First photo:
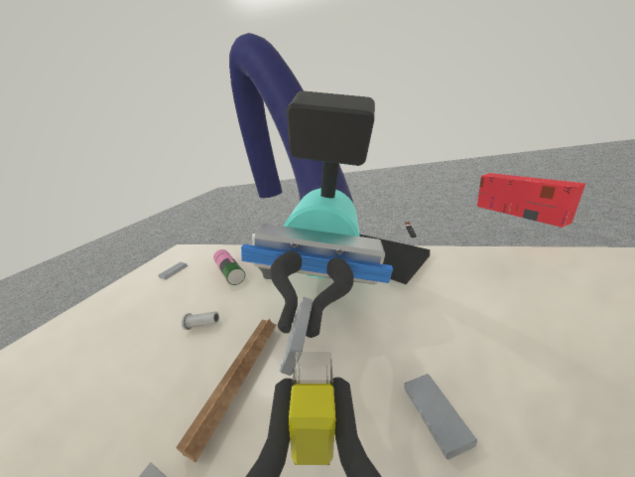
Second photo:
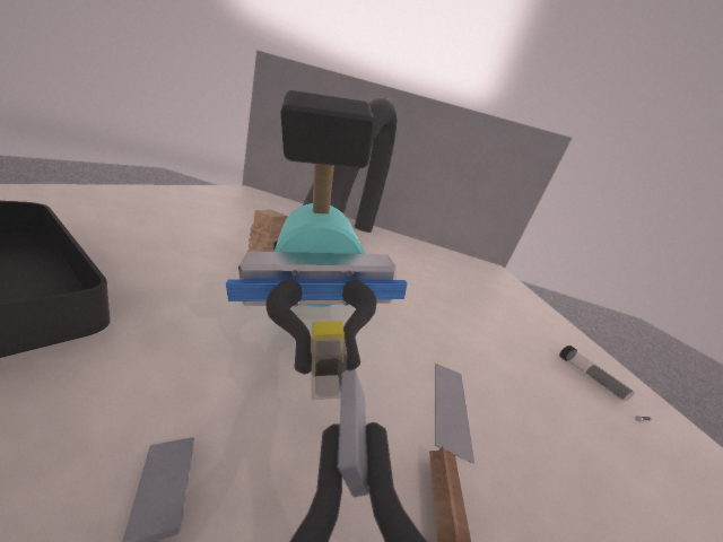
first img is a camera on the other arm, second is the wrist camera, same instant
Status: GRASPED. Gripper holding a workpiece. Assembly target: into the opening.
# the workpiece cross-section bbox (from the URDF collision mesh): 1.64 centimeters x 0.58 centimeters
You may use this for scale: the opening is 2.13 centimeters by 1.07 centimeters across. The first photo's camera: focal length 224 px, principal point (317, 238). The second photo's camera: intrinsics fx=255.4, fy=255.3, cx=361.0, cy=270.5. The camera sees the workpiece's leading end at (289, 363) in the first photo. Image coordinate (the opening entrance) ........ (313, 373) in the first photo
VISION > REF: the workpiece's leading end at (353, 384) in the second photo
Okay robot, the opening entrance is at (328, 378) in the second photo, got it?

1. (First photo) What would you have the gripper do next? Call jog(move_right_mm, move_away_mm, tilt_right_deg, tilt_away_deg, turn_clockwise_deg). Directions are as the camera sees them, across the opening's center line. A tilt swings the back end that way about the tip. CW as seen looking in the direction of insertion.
jog(9.9, -0.3, -7, 1, 19)
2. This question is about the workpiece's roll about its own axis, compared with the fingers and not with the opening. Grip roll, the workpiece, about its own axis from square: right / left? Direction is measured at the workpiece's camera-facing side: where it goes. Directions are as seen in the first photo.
right
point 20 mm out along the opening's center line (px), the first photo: (313, 333)
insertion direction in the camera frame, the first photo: [0.00, 0.41, -0.91]
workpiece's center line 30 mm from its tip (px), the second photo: (354, 467)
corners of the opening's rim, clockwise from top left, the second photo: (315, 359), (343, 358), (340, 395), (314, 397)
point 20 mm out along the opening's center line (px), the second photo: (330, 425)
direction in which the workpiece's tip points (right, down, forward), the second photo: [-0.04, -0.43, 0.90]
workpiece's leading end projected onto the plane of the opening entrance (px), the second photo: (352, 376)
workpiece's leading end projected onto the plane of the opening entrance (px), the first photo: (288, 372)
